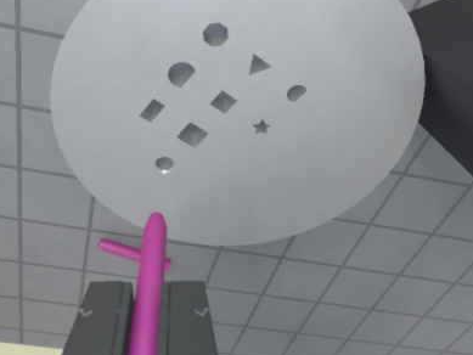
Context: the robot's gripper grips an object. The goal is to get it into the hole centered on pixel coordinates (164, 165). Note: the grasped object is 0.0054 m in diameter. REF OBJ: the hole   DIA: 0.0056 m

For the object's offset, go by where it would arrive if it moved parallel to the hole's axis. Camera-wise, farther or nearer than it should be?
Nearer
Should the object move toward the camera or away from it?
away
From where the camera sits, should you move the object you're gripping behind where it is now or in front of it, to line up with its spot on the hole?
Behind
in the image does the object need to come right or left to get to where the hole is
right
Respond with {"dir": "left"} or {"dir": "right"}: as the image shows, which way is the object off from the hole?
{"dir": "left"}
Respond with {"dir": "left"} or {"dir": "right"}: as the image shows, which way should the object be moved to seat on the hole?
{"dir": "right"}
